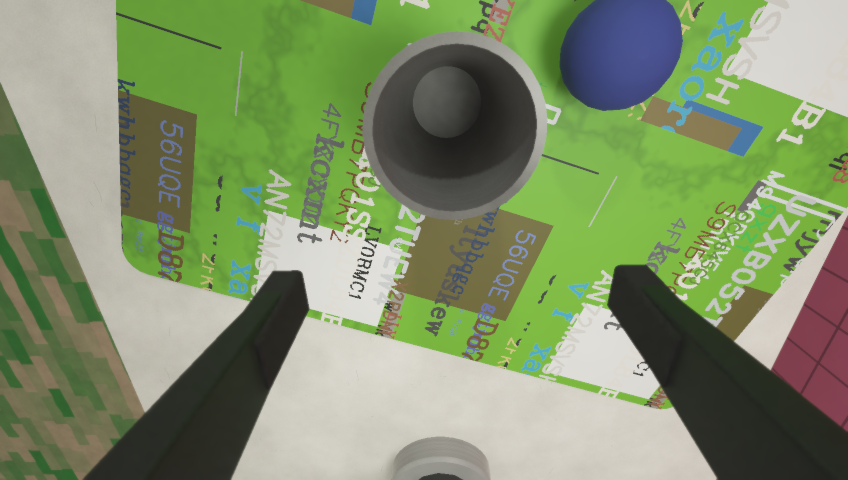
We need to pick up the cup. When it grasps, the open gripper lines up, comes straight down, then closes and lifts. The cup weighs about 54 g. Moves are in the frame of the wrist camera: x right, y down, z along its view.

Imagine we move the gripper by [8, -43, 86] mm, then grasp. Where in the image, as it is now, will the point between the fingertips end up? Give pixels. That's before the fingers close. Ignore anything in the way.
[458, 178]

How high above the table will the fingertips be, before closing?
50 mm

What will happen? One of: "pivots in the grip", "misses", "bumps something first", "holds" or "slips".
slips
